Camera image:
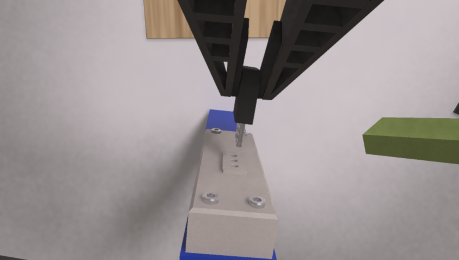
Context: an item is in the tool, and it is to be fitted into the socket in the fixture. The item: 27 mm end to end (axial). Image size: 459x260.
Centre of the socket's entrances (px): (234, 160)
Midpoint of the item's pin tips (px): (238, 141)
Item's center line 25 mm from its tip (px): (249, 73)
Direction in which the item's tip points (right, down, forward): [-0.15, 0.95, 0.26]
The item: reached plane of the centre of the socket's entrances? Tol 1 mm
No
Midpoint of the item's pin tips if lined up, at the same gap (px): (236, 142)
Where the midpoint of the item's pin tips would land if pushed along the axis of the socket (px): (236, 159)
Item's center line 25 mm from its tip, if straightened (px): (246, 73)
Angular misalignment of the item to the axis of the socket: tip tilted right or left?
Left
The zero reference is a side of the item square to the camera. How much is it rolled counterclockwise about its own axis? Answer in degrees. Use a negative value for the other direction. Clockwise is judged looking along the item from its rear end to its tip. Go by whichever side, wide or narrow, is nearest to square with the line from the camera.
+6
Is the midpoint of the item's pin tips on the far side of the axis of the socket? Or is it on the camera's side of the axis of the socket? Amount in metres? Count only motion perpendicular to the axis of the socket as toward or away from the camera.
Far side, 0.001 m
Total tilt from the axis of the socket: 3°
